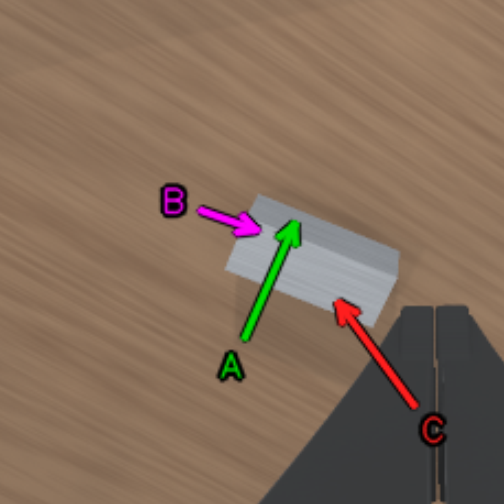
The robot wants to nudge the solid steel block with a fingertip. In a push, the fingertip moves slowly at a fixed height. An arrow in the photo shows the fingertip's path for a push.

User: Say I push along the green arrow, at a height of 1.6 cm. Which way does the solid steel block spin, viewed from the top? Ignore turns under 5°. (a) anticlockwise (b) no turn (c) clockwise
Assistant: c
